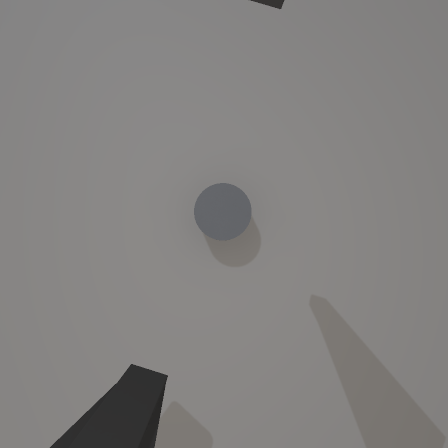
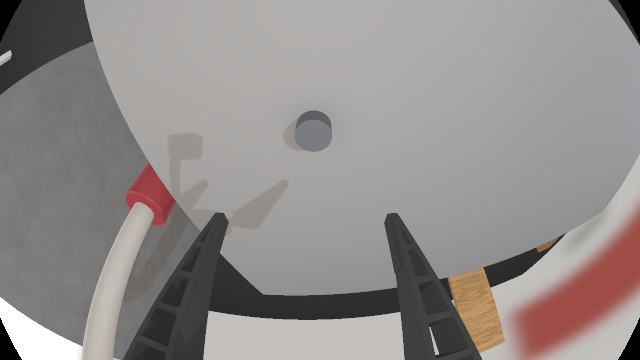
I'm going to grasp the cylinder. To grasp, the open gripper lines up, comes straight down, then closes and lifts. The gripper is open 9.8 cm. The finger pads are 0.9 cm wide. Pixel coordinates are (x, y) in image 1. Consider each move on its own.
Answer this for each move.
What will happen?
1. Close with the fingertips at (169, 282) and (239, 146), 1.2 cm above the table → It's held firmly, and lifts cleanly.
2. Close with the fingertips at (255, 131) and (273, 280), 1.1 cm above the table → The fingers miss it, and close on air.
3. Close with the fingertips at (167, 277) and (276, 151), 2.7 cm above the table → The fingers miss it, and close on air.
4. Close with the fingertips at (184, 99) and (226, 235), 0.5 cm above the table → A finger hits the cylinder on the way in.
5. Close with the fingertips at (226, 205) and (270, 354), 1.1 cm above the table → A finger hits the cylinder on the way in.
